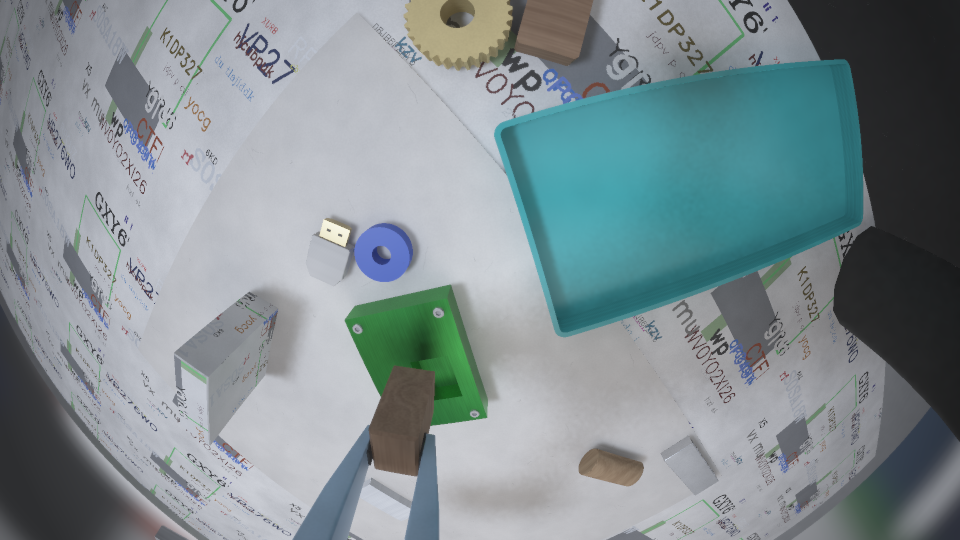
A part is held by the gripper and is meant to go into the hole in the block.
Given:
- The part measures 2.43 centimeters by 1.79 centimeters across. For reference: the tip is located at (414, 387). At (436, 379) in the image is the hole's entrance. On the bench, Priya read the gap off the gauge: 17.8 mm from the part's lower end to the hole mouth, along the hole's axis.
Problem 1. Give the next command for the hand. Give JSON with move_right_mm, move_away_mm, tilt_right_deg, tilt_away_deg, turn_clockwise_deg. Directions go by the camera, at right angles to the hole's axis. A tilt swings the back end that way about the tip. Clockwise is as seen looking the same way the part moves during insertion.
{"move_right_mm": 9.0, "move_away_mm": 6.9, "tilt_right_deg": 1, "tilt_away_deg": -2, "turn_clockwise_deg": -20}
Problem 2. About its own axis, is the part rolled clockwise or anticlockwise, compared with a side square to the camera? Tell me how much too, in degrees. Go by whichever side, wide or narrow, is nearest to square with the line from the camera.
anticlockwise, 12°
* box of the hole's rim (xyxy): [409, 355, 462, 401]
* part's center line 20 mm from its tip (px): (405, 419)
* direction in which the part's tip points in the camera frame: [0.06, -0.39, 0.92]
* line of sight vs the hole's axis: 39°
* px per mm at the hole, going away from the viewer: 1.5
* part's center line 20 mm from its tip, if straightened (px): (406, 418)
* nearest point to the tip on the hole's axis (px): (431, 403)
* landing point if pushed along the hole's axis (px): (421, 364)
